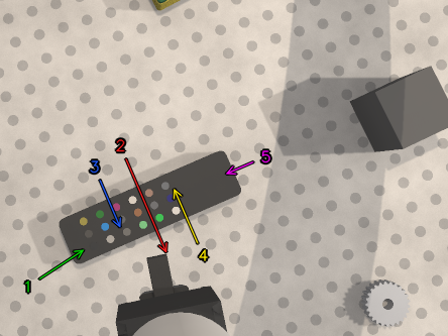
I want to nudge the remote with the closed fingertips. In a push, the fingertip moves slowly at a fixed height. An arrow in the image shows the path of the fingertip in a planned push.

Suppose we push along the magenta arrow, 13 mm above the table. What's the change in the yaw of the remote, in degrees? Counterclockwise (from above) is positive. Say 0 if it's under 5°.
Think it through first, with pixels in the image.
The push goes from [253, 162] to [227, 173].
In the image, it goes mostly left.
The center of mass is at [150, 206].
The push's line passes through the center of mass.
Pushing left, through the center of mass, slides it with almost no turn.
Answer: 0
